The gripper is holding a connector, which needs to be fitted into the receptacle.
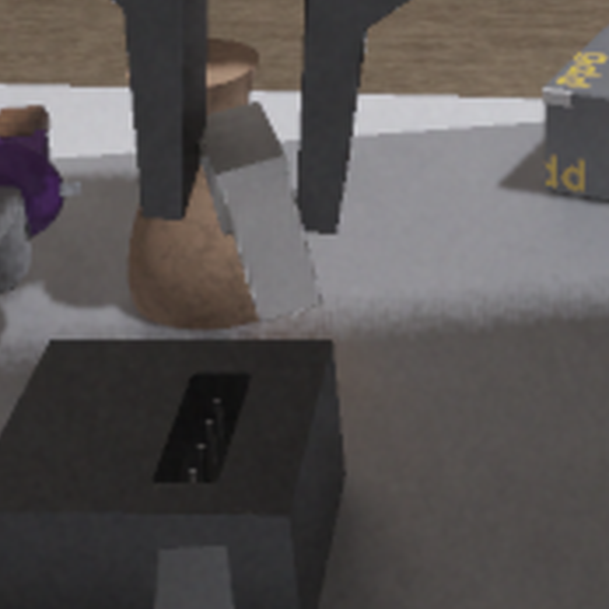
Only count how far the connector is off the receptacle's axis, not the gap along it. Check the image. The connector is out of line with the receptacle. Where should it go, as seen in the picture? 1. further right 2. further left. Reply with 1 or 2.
2
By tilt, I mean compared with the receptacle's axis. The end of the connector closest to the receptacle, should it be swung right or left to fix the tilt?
It should be swung left.
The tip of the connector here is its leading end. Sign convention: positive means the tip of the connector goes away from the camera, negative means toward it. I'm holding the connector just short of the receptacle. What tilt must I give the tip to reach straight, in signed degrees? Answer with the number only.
8
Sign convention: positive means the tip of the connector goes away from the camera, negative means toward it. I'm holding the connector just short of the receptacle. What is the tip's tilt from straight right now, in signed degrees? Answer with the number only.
-8
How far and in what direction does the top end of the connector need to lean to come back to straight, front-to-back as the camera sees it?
8° toward the camera
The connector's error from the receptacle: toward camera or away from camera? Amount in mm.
Toward camera, 3.6 mm.
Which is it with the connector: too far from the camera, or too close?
Too close to the camera, 3.6 mm.
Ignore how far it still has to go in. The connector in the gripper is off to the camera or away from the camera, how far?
To the camera, 3.6 mm.
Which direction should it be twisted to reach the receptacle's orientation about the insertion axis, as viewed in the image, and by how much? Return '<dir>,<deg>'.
clockwise,18
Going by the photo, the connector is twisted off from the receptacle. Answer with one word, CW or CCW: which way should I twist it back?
CW
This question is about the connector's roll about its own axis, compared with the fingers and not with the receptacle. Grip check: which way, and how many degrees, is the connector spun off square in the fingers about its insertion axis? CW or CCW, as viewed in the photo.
CCW 14°
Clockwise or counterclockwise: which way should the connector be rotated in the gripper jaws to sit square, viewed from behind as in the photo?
Clockwise
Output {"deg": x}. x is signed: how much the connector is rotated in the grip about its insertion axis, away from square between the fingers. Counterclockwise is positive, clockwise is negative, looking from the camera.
{"deg": 14}
